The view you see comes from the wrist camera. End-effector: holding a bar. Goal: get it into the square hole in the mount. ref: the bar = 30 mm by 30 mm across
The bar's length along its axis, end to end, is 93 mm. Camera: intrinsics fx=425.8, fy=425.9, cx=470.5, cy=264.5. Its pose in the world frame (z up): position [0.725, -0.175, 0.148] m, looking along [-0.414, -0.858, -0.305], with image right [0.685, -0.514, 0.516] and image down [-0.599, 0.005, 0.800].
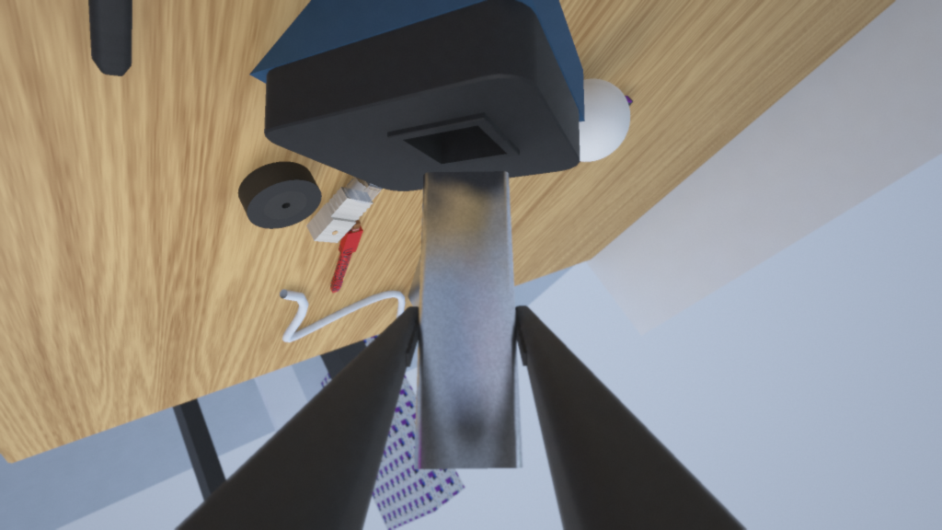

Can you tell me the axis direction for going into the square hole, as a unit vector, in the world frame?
[0.56, -0.08, -0.83]

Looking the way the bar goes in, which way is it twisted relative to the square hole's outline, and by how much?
Clockwise, 24°

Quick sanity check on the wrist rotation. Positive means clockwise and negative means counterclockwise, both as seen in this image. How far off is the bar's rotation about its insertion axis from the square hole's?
24°

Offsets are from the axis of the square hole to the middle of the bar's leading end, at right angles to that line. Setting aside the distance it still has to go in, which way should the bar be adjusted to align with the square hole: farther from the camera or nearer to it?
Farther

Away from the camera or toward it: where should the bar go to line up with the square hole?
Away from it

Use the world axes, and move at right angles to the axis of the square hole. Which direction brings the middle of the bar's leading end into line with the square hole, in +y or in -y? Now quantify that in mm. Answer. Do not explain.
0.3 mm +y

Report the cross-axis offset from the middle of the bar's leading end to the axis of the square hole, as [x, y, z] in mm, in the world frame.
[-3.3, 0.3, -2.3]

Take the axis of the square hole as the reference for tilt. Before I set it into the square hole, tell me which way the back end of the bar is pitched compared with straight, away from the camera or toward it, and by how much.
Toward the camera by 15°

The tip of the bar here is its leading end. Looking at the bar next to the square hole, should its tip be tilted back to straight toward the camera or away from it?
Its tip should be tilted back toward the camera.

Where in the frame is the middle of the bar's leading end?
(466, 193)

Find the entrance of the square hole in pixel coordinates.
(457, 147)

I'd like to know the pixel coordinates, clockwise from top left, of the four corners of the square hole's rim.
(402, 139), (477, 125), (507, 153), (441, 164)

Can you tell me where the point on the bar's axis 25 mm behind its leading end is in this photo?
(467, 255)

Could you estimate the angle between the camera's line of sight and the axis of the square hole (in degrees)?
69

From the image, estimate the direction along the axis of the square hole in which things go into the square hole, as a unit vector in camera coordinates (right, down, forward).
[0.00, -1.00, 0.09]

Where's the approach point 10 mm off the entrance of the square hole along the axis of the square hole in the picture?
(457, 172)

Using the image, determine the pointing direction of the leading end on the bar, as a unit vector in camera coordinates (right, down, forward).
[-0.01, -0.94, 0.35]

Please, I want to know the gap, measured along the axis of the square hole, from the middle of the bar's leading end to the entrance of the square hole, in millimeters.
18.8

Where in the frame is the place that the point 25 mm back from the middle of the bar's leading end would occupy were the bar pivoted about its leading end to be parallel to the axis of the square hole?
(467, 259)
